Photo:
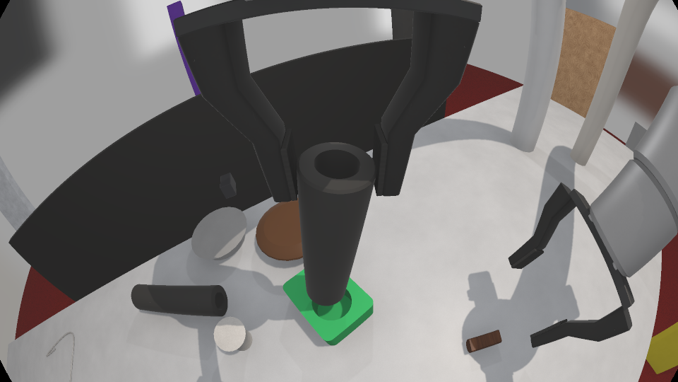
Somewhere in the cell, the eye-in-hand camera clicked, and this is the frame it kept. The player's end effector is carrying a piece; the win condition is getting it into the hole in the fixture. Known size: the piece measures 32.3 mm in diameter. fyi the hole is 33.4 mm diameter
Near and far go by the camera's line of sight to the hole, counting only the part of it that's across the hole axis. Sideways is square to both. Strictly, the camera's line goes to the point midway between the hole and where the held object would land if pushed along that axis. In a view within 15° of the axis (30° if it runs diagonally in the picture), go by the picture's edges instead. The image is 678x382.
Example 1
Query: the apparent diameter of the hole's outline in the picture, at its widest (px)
40 px
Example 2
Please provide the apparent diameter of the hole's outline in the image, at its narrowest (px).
36 px
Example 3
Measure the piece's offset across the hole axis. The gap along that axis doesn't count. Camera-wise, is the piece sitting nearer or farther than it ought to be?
farther
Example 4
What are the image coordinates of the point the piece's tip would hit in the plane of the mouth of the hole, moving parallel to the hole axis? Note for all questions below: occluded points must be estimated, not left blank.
(327, 291)
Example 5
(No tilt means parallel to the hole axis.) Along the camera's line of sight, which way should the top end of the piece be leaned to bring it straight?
Away from the camera
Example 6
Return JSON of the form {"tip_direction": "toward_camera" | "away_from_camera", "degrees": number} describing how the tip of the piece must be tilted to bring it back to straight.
{"tip_direction": "toward_camera", "degrees": 6}
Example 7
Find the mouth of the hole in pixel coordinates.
(331, 301)
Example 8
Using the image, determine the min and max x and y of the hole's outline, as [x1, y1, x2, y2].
[311, 283, 351, 320]
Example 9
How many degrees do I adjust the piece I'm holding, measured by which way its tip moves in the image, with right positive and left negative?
10°
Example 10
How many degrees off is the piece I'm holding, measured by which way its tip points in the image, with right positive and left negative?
-10°
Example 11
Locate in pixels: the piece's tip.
(325, 287)
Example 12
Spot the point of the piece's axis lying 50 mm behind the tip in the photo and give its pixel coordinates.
(328, 259)
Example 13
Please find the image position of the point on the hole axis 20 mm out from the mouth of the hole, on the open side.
(327, 293)
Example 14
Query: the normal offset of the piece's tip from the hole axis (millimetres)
10.3 mm
